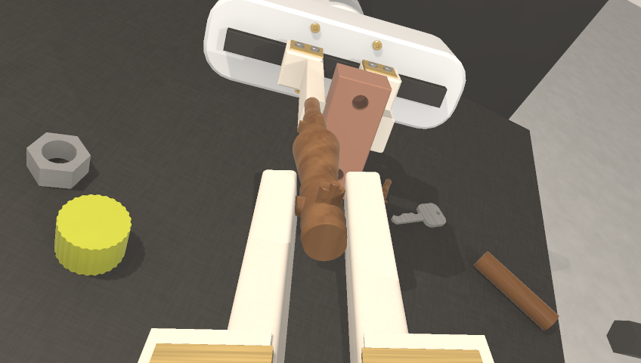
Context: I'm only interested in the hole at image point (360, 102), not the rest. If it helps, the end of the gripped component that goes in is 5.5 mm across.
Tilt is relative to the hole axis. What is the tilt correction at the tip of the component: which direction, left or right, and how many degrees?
Right, 2°

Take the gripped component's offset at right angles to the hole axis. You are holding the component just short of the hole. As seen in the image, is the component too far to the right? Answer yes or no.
No

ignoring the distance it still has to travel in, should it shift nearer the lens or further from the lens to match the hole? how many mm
further from the lens, 5.4 mm
